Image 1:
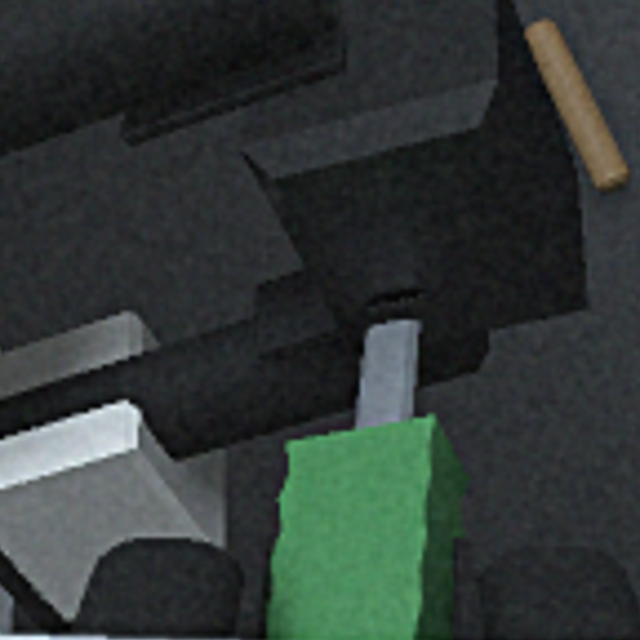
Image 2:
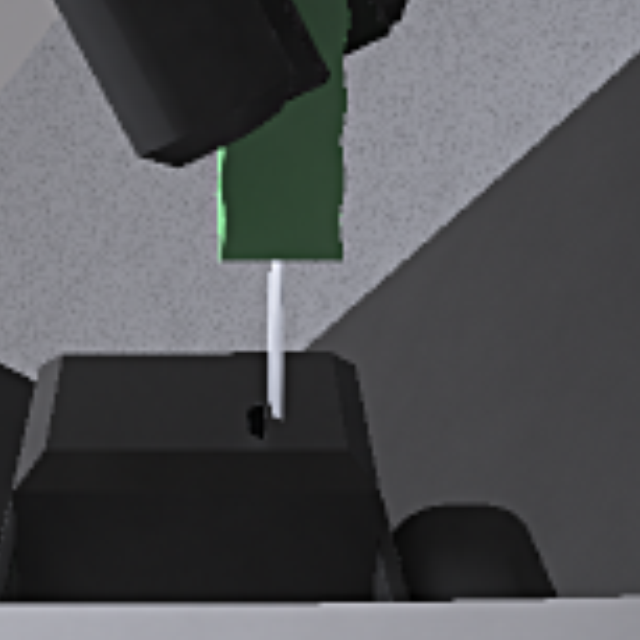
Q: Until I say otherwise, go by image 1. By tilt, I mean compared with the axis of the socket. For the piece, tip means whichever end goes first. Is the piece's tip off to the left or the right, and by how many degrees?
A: The right, 3°
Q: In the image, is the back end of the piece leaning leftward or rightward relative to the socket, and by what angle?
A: Leftward, 3°
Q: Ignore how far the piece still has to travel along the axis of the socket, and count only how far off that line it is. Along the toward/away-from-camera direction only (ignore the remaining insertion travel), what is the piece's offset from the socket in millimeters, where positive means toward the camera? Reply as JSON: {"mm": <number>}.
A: {"mm": -1.6}
